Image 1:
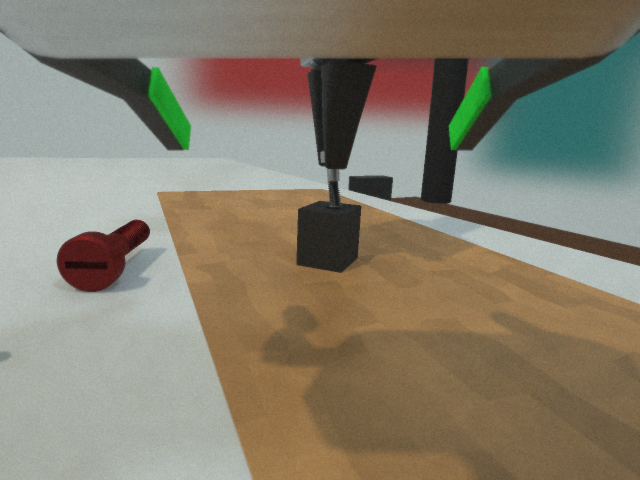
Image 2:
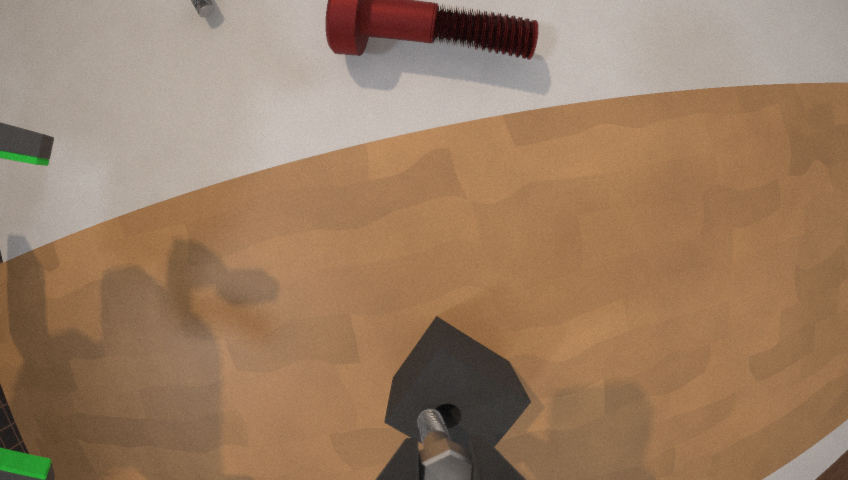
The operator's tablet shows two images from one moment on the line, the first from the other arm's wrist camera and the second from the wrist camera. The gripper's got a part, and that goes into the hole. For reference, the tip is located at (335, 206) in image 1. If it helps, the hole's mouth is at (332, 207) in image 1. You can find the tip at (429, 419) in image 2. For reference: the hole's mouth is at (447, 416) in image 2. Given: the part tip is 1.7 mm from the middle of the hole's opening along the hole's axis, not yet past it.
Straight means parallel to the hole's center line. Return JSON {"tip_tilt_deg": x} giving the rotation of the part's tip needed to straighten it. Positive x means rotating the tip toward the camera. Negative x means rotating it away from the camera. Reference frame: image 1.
{"tip_tilt_deg": -5}

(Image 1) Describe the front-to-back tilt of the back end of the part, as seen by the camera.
Leaning away from the camera

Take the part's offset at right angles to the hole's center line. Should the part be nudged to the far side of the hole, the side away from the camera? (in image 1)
Yes

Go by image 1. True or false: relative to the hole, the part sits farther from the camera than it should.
False

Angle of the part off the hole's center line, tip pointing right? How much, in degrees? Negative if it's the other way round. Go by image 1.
7

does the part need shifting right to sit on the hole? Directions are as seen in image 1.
no

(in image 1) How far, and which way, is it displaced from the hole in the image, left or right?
1.6 mm right
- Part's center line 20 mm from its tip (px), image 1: (333, 175)
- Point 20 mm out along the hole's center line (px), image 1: (334, 177)
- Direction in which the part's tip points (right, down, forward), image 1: [0.08, 0.98, 0.18]
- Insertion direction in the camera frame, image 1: [-0.04, 0.96, 0.26]
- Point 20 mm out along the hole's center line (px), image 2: (450, 450)
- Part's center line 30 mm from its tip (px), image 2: (444, 466)
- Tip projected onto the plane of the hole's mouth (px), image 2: (429, 417)
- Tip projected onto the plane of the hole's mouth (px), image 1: (335, 209)

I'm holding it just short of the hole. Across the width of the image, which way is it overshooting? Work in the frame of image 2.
To the left.

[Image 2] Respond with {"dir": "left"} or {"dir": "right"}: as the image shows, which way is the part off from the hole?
{"dir": "left"}
